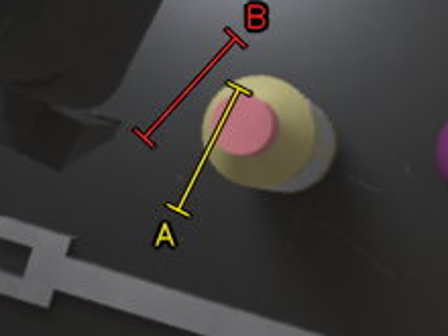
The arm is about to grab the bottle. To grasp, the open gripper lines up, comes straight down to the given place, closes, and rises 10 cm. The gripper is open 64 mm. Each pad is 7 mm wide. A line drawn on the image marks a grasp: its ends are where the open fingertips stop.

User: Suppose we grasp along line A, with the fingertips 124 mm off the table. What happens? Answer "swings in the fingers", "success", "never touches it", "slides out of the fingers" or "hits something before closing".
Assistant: slides out of the fingers
